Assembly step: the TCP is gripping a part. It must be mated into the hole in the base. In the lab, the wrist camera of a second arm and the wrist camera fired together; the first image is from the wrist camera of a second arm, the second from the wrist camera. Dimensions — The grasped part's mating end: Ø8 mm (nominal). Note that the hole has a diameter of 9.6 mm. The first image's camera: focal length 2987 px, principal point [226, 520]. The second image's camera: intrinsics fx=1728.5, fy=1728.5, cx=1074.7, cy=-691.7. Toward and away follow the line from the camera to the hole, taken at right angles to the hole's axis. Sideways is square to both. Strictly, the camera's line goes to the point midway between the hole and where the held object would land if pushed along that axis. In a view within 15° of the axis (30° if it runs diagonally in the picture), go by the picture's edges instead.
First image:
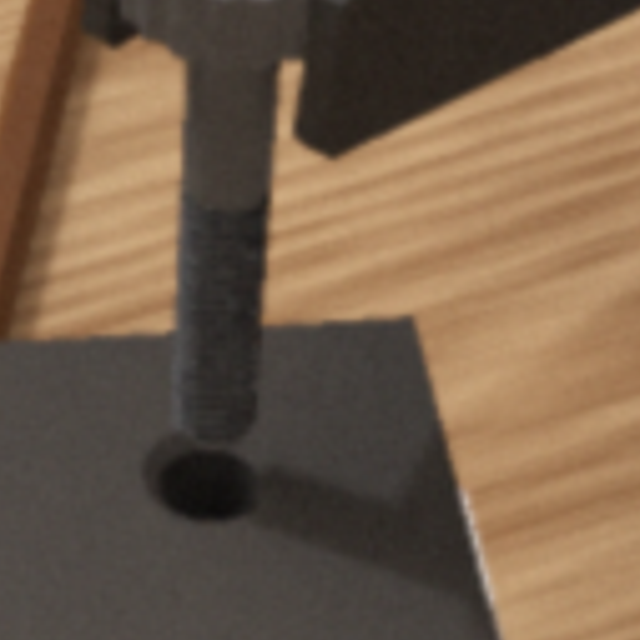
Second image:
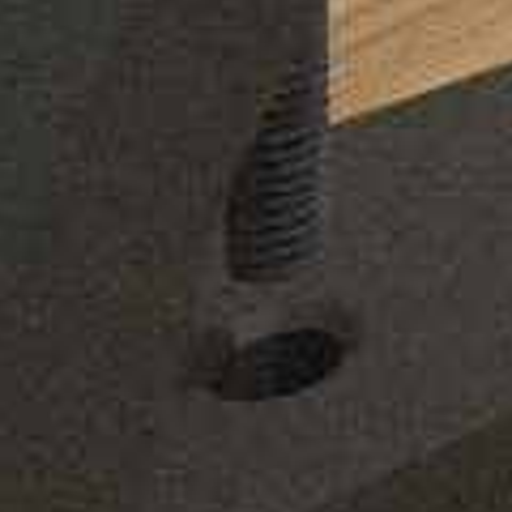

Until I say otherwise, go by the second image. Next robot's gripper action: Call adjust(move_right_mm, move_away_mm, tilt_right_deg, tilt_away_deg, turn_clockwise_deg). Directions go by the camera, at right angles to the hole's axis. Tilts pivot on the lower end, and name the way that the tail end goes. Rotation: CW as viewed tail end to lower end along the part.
adjust(0.0, 0.0, 0, 0, 0)
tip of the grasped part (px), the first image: [212, 418]
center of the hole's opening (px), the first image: [209, 474]
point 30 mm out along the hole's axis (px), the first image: [223, 232]
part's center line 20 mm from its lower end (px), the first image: [222, 254]
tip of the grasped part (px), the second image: [278, 255]
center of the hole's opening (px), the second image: [279, 348]
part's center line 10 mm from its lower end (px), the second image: [276, 131]
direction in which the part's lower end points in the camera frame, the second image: [-0.01, 1.00, 0.04]
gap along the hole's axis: 0.0075 m
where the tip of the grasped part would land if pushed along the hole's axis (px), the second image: [279, 348]
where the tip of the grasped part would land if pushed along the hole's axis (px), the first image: [209, 474]
